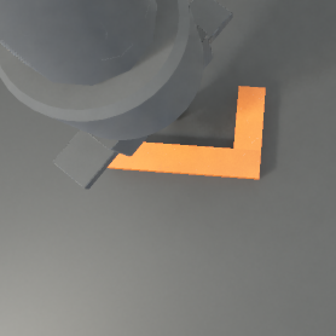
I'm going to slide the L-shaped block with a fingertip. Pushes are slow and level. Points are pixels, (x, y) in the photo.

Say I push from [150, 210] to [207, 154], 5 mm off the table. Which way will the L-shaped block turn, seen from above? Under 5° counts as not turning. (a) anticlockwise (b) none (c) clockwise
b
